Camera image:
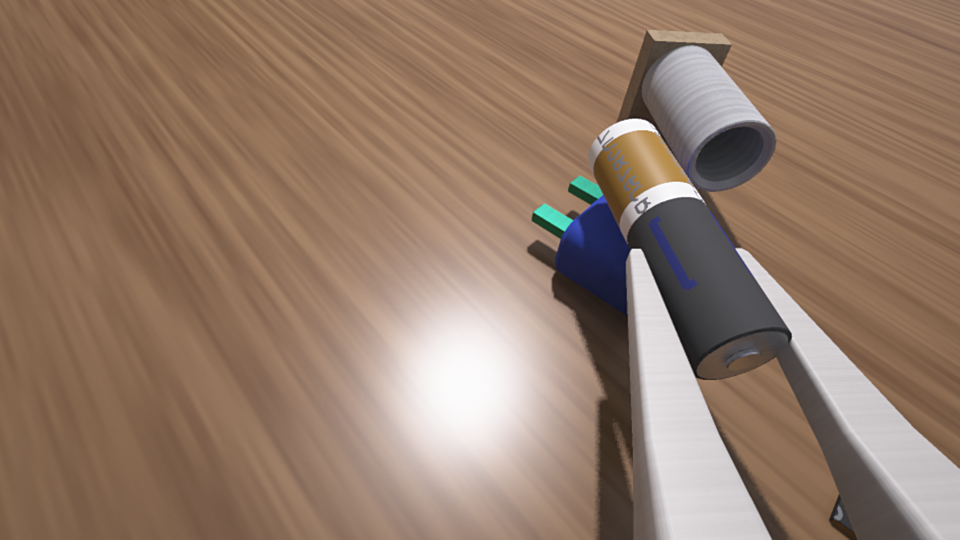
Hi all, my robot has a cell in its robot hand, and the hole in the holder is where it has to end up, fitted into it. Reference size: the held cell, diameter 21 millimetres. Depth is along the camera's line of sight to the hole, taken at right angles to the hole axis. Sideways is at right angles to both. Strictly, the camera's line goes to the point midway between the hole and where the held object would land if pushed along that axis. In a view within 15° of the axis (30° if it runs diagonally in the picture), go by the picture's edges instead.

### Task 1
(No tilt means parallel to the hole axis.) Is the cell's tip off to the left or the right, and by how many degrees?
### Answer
The left, 3°
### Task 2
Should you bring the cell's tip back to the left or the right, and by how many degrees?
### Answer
The right, 3°
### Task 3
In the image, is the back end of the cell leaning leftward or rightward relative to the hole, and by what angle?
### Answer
Rightward, 3°
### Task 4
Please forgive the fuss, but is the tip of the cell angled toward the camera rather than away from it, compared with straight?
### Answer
Yes
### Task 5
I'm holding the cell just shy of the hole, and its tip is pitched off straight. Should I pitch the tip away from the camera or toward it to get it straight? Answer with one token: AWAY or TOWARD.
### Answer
AWAY
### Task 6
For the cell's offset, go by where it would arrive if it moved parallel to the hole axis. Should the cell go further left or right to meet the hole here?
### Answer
right
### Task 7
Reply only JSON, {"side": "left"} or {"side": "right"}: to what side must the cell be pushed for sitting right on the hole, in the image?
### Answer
{"side": "right"}
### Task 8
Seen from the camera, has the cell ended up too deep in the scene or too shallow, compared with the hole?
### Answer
Too shallow
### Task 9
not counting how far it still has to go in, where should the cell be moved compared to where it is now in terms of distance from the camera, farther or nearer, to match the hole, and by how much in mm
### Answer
farther, 35.4 mm
